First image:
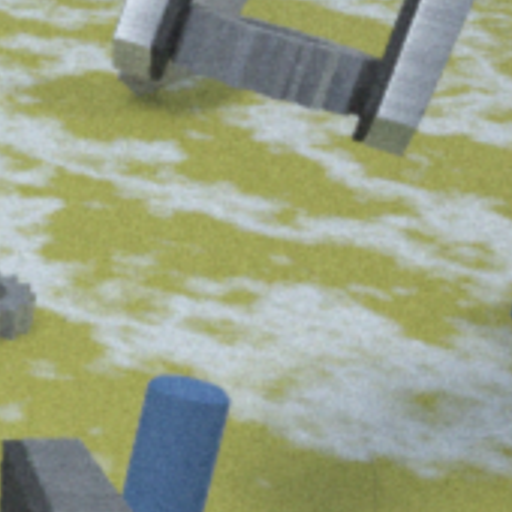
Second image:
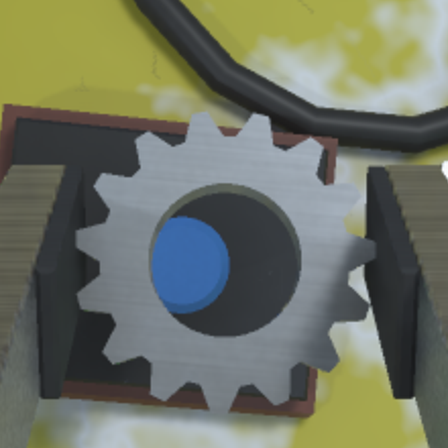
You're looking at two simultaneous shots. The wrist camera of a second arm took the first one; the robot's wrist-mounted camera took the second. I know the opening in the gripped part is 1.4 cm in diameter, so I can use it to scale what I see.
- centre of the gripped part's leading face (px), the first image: (263, 86)
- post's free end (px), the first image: (191, 384)
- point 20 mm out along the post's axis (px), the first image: (223, 250)
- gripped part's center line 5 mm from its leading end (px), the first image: (276, 51)
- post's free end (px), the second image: (182, 265)
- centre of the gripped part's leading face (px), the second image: (224, 264)
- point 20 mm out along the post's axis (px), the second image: (199, 268)
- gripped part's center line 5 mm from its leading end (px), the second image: (224, 261)
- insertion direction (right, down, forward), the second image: [-0.12, 0.08, 0.99]
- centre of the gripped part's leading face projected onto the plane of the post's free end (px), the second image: (182, 259)
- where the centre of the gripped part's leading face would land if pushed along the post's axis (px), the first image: (190, 384)
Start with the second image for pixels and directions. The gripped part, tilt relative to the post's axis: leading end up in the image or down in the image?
down
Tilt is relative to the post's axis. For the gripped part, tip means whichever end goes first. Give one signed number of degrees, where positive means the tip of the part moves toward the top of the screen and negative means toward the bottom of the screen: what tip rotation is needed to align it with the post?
4.3
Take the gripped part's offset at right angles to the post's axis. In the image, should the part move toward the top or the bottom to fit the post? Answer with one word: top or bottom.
bottom
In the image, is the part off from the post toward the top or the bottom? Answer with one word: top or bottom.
top
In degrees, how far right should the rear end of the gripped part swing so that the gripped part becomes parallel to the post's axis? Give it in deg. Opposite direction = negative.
+6.6
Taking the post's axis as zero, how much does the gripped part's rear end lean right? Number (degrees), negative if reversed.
-6.6
